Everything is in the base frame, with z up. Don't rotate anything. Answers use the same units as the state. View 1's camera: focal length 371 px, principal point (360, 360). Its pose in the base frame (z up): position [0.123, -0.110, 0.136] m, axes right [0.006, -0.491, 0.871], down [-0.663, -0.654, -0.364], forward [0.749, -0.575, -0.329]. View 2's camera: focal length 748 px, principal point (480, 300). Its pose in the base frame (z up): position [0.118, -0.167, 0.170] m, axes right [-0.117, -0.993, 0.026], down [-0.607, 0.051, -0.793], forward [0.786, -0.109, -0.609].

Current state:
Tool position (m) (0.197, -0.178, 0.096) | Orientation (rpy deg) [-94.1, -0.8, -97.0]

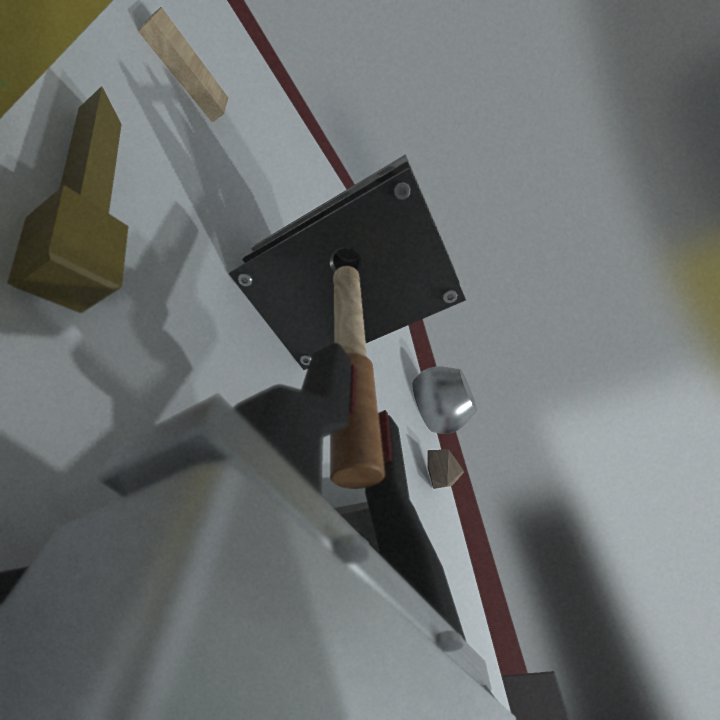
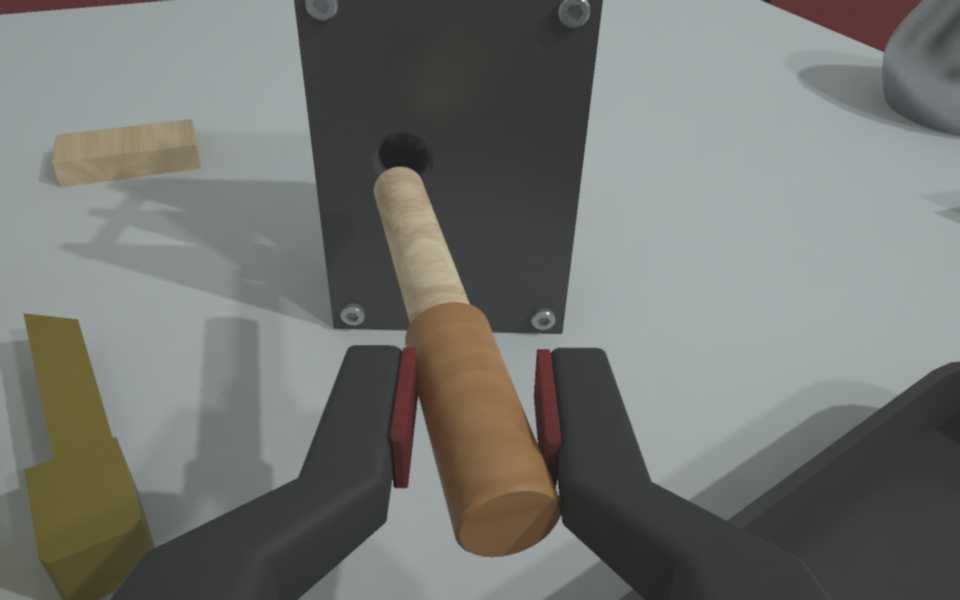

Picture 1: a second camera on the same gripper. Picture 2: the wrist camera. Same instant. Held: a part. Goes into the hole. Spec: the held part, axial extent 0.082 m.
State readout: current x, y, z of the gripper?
(0.197, -0.178, 0.096)

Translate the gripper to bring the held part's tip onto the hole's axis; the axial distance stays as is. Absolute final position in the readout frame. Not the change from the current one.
(0.197, -0.177, 0.094)
